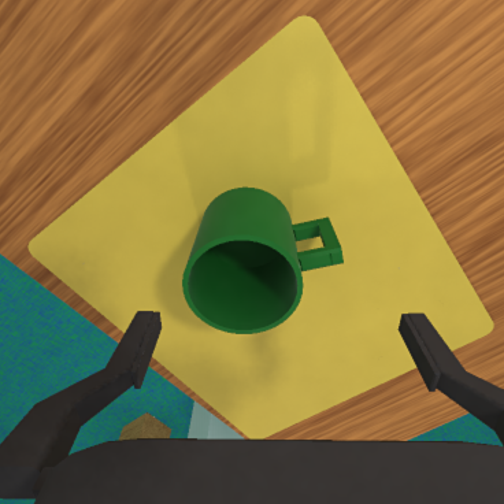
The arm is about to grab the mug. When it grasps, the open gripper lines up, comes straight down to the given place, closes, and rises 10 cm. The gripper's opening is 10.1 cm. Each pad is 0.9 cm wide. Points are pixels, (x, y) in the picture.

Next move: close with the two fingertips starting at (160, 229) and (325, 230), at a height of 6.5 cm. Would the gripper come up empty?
Yes
